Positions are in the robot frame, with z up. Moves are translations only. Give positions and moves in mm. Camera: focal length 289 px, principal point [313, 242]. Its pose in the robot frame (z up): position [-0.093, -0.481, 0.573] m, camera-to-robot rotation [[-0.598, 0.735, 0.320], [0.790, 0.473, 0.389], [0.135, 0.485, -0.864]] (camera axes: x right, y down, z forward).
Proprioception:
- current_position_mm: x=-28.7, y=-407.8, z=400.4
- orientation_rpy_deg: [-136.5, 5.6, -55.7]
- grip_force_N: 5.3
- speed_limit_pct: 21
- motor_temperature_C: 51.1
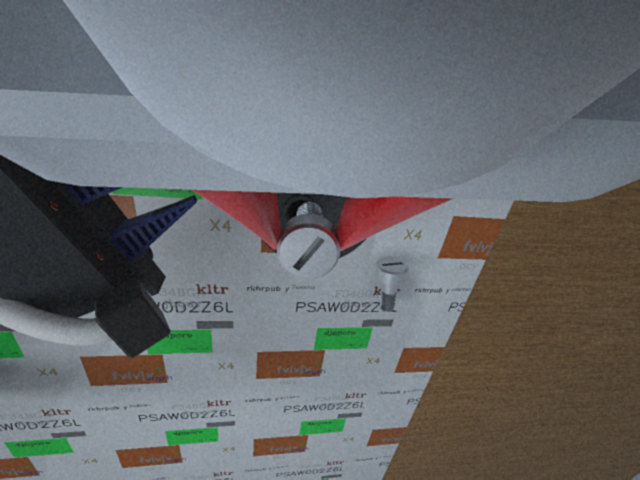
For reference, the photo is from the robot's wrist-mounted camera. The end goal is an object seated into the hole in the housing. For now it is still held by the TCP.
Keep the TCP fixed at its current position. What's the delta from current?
x=0.0, y=0.0, z=0.0

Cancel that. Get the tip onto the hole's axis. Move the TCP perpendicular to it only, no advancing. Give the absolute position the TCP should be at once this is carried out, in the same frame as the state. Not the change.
x=-24.4, y=-413.3, z=400.4
